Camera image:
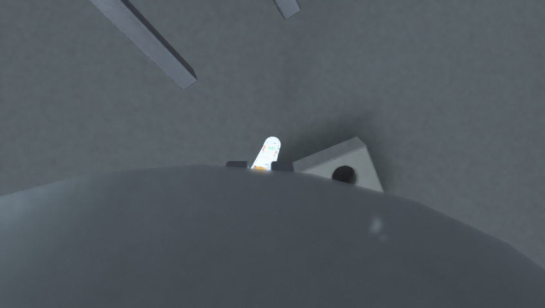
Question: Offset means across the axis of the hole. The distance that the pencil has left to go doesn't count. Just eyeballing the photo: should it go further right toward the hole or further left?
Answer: It should go further right.

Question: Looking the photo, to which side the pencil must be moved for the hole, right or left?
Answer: Right

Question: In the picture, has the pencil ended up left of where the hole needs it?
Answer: Yes

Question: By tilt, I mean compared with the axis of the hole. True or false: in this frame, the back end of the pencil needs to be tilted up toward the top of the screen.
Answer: False

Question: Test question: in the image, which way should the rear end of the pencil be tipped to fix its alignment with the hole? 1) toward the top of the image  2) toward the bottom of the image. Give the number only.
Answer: 2

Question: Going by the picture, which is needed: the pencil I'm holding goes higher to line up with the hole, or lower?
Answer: lower

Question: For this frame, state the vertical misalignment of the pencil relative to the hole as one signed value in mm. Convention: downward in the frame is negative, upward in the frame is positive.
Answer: +20.9 mm

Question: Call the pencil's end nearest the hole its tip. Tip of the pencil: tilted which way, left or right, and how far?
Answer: 2° to the right

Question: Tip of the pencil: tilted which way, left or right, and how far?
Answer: 2° to the right

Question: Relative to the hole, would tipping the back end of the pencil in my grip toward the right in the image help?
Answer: Yes
